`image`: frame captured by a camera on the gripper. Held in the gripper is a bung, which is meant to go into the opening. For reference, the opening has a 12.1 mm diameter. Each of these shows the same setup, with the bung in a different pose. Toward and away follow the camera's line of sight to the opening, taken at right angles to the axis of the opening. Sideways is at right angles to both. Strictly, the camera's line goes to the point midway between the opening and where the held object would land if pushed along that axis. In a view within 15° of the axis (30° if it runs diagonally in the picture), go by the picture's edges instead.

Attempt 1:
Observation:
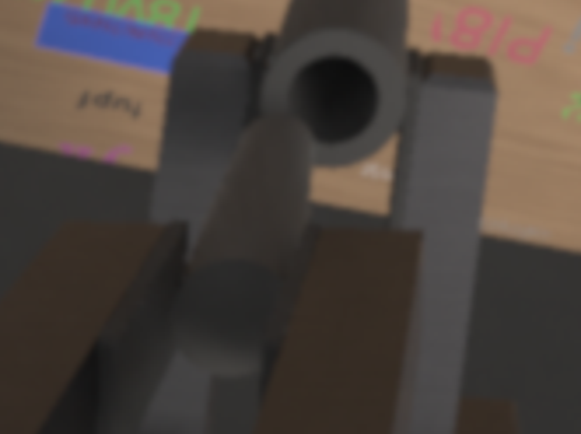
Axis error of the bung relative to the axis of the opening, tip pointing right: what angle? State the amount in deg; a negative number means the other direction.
0
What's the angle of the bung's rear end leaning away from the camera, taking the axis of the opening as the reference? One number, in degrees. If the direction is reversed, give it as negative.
0
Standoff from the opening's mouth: 1 mm

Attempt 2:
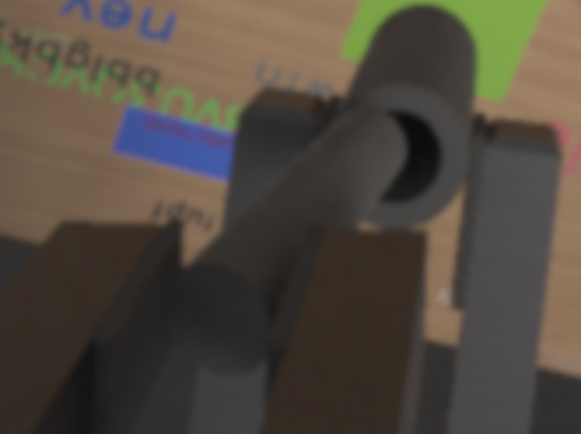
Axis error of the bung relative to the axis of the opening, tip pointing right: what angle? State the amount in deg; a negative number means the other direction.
+15
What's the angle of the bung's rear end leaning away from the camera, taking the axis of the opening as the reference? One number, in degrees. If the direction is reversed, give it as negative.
+15
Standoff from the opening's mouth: 3 mm

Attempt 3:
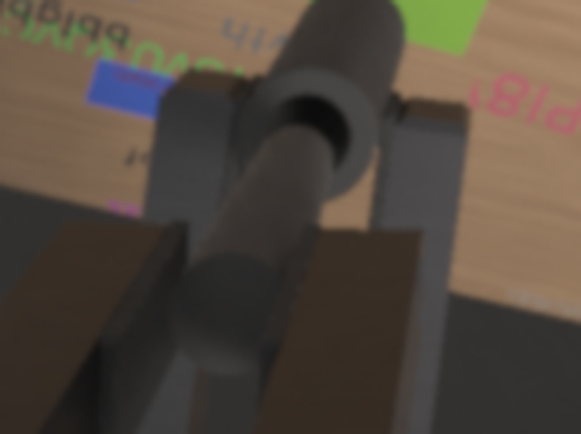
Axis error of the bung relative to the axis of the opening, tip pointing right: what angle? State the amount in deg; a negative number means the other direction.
0
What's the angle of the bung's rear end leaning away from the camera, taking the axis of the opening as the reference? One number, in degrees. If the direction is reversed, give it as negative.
0
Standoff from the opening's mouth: 9 mm

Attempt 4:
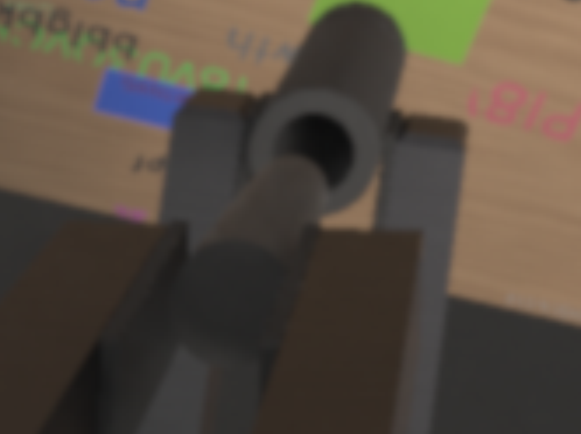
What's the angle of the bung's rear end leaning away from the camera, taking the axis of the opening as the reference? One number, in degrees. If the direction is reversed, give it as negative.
-8
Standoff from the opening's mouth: 19 mm

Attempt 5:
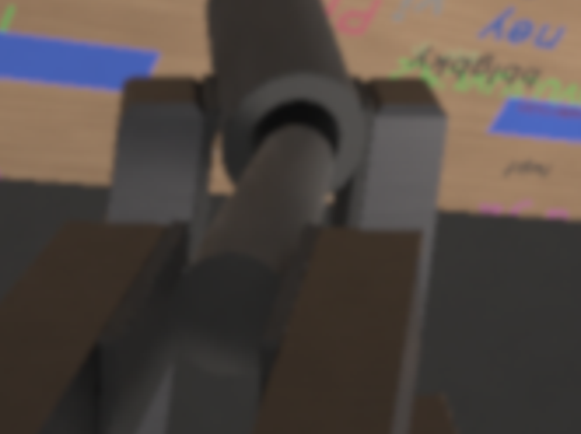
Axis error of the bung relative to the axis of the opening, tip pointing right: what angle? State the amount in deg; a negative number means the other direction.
+15
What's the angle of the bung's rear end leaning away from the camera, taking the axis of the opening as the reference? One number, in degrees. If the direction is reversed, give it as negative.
-10
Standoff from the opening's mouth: 3 mm

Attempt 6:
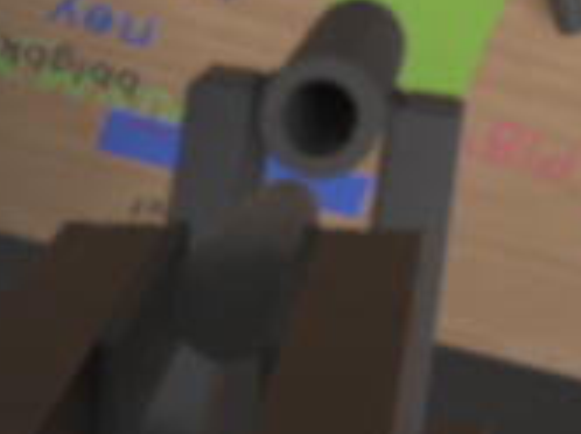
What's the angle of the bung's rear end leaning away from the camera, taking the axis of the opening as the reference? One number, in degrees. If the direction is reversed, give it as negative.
-9
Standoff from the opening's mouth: 30 mm

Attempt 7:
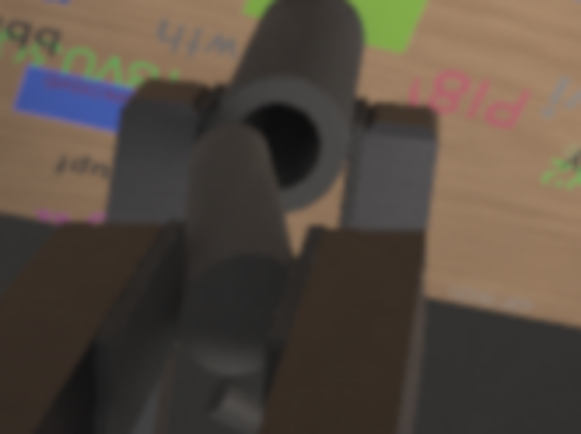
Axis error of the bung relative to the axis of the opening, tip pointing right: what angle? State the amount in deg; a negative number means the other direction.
-11
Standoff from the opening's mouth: 7 mm

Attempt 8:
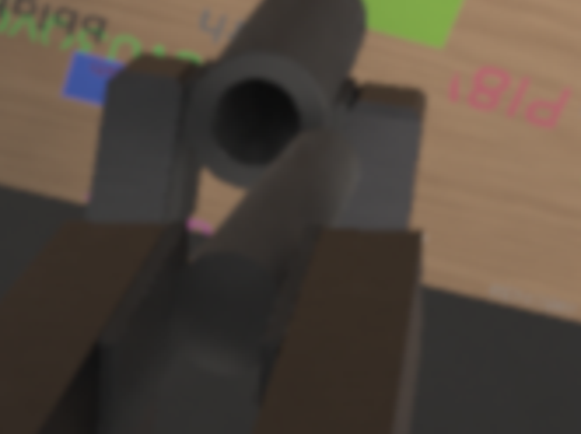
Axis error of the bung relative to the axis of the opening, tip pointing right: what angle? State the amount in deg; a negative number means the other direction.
+6
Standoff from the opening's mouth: 6 mm
